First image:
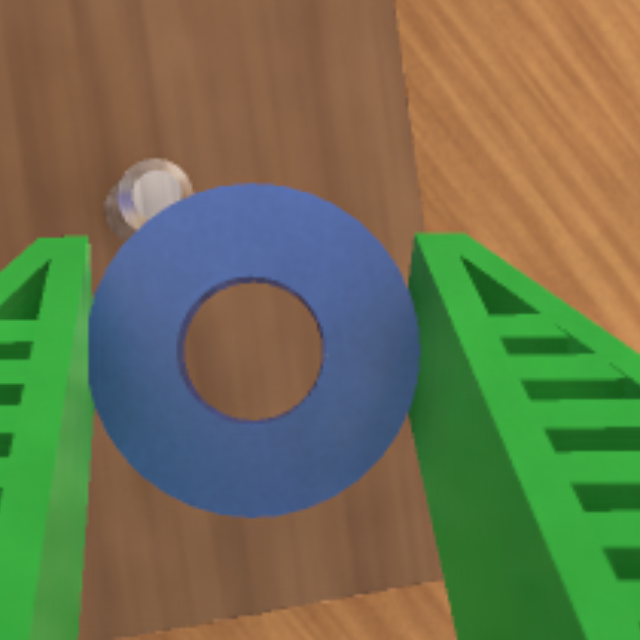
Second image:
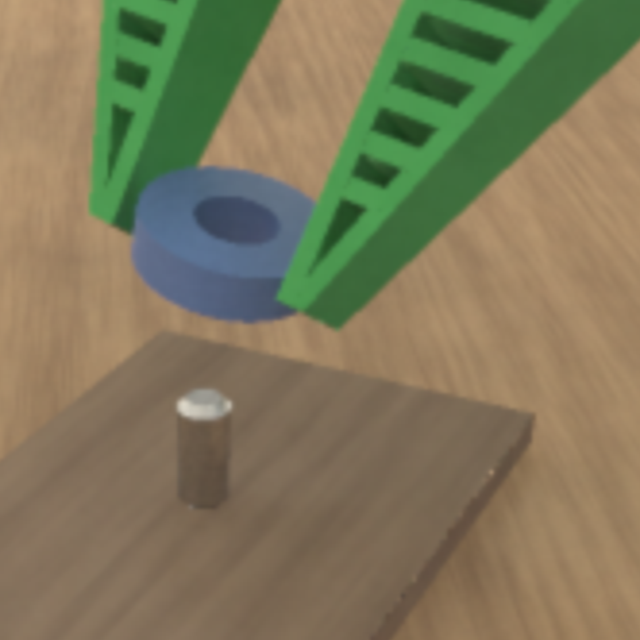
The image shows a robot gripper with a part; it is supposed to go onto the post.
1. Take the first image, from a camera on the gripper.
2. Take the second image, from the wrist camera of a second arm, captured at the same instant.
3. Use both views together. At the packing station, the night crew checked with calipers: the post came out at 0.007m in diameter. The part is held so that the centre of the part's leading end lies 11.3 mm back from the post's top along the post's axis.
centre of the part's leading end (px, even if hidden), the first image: (252, 351)
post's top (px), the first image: (157, 195)
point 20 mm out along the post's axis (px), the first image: (193, 168)
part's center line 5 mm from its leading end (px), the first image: (250, 350)
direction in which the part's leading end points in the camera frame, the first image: [0.10, 0.01, 0.99]
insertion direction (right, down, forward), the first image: [-0.14, -0.03, 0.99]
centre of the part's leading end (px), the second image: (227, 265)
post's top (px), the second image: (204, 397)
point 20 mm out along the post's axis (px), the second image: (205, 247)
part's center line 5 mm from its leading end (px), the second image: (234, 232)
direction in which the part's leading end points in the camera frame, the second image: [-0.14, 0.67, 0.73]
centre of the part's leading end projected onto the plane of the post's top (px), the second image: (225, 345)
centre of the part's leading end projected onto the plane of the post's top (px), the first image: (226, 347)

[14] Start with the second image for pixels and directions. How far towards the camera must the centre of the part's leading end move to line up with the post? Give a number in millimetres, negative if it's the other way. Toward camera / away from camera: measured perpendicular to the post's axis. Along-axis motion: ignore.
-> 15.0

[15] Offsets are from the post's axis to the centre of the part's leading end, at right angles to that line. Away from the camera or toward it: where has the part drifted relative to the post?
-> Away from it

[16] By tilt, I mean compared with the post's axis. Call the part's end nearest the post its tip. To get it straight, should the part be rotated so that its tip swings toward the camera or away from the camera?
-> Toward the camera

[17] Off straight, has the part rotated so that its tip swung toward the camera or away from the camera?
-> Away from the camera

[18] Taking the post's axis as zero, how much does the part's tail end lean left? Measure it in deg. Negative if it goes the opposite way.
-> -10

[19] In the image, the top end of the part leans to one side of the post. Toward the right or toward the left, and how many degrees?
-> Toward the right, 10°

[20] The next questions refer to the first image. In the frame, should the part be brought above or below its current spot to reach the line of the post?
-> Above

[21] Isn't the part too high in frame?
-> No
